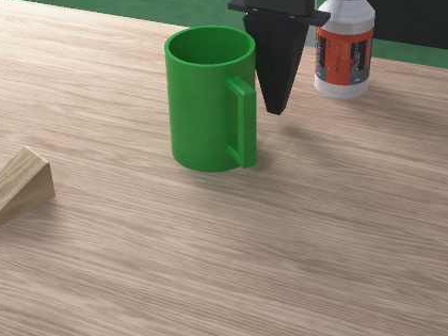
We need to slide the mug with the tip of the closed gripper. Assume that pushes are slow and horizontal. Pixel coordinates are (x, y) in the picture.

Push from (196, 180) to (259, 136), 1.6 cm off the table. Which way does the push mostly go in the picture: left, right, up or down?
right

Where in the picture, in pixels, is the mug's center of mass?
(215, 107)

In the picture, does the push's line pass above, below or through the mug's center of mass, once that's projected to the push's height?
Below it

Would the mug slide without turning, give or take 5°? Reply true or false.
false
